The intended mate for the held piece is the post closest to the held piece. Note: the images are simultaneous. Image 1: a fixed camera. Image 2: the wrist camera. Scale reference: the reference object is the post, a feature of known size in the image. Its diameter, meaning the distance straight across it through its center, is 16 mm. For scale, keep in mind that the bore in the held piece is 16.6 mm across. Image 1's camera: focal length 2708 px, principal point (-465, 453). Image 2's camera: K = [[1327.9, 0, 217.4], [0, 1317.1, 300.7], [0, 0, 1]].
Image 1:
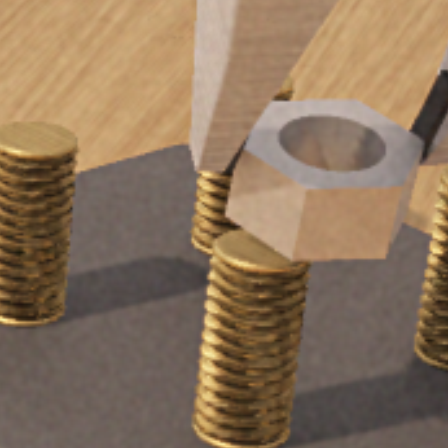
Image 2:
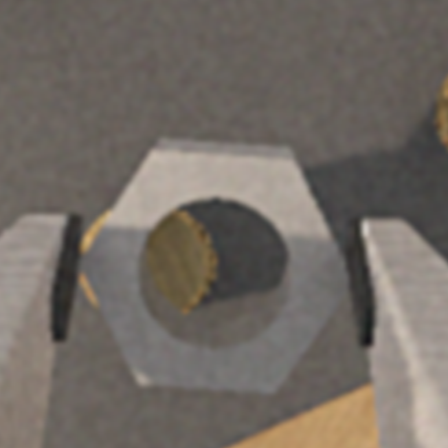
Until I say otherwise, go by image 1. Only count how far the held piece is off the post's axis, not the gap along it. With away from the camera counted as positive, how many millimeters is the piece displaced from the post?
4.8 mm
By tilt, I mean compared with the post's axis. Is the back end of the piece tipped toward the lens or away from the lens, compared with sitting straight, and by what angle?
Toward the lens, 9.3°
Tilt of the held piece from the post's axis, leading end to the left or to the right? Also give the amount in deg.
3.8° left
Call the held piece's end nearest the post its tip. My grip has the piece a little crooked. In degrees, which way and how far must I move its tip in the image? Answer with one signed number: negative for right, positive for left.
-3.8°
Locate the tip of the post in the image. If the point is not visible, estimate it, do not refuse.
(262, 246)
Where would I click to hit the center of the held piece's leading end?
(316, 215)
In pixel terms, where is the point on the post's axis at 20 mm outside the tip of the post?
(276, 130)
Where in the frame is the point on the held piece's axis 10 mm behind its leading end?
(327, 162)
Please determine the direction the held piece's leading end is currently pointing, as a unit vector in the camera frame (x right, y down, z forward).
[0.00, 0.78, 0.63]
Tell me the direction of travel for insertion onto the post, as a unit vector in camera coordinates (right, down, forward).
[0.02, 0.88, 0.48]
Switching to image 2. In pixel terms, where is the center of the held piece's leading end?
(217, 252)
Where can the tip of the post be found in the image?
(144, 264)
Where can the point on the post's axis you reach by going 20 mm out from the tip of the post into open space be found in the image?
(129, 265)
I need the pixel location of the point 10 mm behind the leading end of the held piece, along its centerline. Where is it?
(215, 267)
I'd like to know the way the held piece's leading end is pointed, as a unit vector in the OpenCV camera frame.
[0.02, -0.21, 0.98]
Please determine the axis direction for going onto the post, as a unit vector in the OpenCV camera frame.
[0.02, -0.04, 1.00]
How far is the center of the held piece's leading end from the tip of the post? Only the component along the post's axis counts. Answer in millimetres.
4.2 mm
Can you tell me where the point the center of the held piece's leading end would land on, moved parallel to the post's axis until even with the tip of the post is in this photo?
(218, 252)
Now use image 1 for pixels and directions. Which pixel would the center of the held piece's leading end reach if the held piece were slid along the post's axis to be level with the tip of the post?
(313, 239)
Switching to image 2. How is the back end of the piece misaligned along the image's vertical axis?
Tilted down
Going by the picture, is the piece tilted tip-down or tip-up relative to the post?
tip-up
